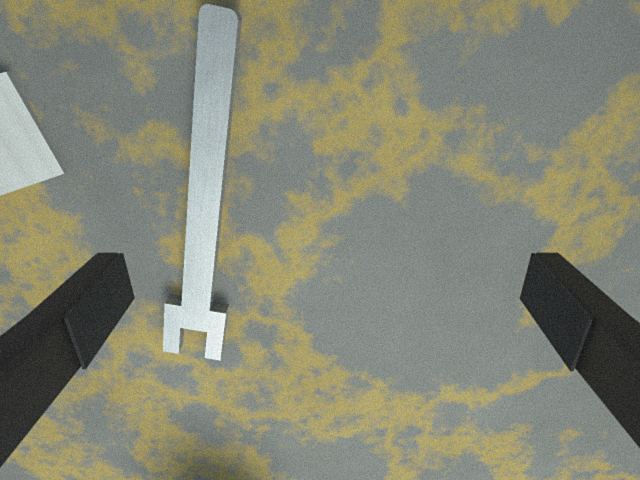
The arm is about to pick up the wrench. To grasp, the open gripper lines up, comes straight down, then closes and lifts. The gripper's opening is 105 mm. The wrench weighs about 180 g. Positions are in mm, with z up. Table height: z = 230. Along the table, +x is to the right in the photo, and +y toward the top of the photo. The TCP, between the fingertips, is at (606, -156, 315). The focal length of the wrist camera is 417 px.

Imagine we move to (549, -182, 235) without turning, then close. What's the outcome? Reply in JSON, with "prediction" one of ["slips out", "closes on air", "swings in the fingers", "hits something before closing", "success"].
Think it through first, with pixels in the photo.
Open fingertips: (90, 230) and (315, 230)
Their height above the table: 5 mm
Way in: clear.
The fingers overlap it by 3 mm from their tips.
Width at the pads: 16 mm
Once gripped, the pads press on it head-on.
Weight: about 180 g
Center of mass: (203, 228), 1 mm horizontally from the middle of where it's gripped
The pads can hold that.
Answer: {"prediction": "success"}
